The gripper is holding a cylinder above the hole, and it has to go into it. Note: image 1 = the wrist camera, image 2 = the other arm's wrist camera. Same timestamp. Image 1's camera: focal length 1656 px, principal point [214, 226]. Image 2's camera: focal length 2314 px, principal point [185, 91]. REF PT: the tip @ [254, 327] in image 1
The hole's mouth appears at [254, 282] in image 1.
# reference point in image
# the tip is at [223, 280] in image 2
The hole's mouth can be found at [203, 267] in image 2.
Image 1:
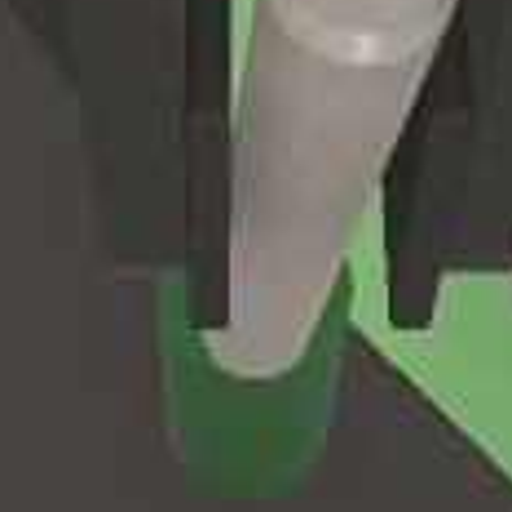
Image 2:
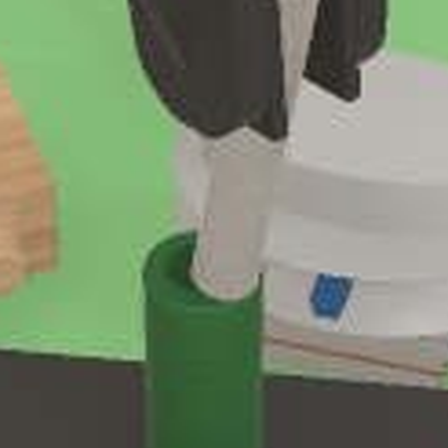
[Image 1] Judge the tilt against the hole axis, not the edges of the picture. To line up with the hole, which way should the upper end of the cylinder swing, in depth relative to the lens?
Away from the lens
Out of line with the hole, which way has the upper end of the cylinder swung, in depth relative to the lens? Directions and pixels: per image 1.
Toward the lens
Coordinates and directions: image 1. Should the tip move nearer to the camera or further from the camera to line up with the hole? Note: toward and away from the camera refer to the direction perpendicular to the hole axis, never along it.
Further
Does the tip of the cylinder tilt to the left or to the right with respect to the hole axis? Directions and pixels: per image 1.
Left
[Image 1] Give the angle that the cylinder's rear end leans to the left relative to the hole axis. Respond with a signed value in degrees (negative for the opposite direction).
-3
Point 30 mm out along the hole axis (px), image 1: [266, 66]
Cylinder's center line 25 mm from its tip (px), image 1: [285, 223]
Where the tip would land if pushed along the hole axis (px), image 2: [223, 284]
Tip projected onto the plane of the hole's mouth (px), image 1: [254, 331]
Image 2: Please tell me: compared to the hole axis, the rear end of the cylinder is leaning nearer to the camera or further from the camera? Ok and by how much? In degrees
5° nearer
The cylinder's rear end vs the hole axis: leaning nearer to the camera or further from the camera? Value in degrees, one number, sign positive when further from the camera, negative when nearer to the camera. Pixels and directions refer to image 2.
-5
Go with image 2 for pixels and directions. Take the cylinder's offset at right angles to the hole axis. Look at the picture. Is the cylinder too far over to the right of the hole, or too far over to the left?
right
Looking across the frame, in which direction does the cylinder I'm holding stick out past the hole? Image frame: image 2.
To the right.
